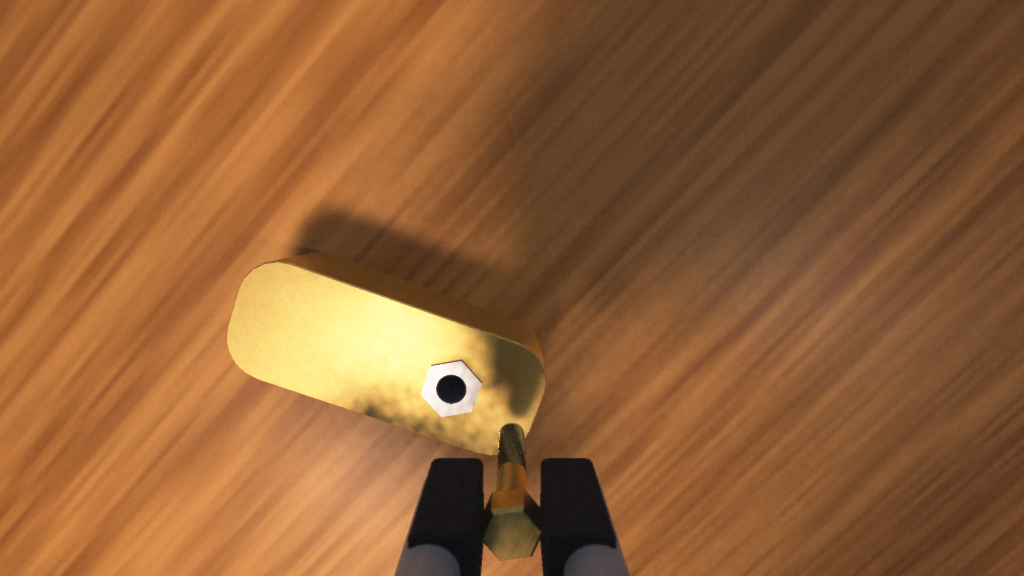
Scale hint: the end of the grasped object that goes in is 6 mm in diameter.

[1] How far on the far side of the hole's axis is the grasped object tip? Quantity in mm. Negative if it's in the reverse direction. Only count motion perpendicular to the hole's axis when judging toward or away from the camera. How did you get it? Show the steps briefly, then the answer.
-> Tip at (511, 434), hole at (451, 389)
Gap along the axis ≈ 6.4 mm
Pushed straight in, it lands at (511, 422)
Its miss has a component of 24.7 px away from the camera
Scale that way ≈ 3.89 px/mm
Offset = 24.7 / 3.89 = 6.3 mm
Answer: 6.3
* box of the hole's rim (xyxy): [436, 374, 466, 403]
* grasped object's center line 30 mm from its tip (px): (511, 516)
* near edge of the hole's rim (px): (453, 374)
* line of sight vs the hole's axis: 22 degrees
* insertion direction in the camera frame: [-0.01, -0.16, 0.99]
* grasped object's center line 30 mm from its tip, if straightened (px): (513, 514)
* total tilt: 1 degree
